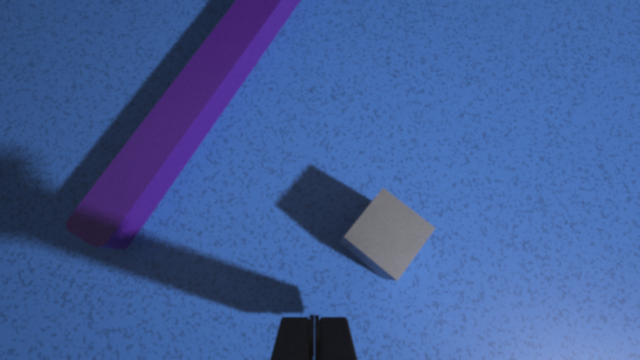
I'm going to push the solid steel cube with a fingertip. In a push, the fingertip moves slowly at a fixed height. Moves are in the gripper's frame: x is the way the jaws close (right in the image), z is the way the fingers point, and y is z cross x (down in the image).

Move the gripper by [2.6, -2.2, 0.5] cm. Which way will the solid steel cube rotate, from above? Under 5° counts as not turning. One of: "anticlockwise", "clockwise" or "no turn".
anticlockwise

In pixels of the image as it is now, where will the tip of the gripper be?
[383, 263]

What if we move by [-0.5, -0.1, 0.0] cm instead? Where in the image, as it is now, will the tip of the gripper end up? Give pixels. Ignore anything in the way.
[299, 324]

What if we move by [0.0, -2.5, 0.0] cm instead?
[314, 256]

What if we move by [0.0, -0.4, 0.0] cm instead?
[314, 315]
